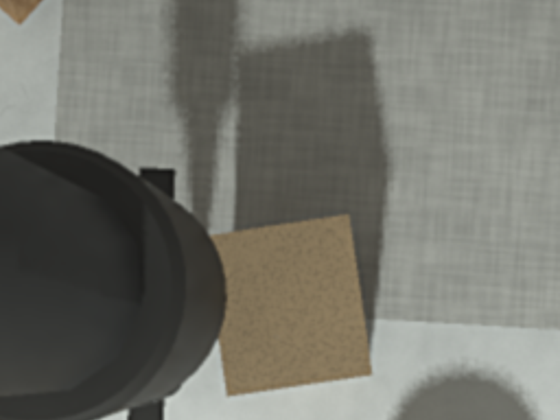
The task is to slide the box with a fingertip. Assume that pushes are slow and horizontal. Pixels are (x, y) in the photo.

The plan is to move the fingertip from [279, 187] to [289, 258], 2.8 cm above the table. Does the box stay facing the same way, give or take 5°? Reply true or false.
true

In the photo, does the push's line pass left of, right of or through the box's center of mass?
Through it

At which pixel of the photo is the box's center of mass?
[294, 307]

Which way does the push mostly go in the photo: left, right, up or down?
down
